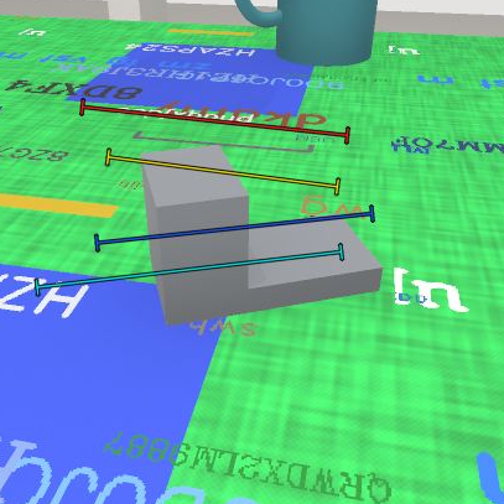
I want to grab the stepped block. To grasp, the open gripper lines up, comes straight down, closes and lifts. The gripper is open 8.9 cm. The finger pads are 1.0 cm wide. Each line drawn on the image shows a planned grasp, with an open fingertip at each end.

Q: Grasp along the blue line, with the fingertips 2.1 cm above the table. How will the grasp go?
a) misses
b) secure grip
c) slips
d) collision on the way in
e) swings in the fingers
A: b
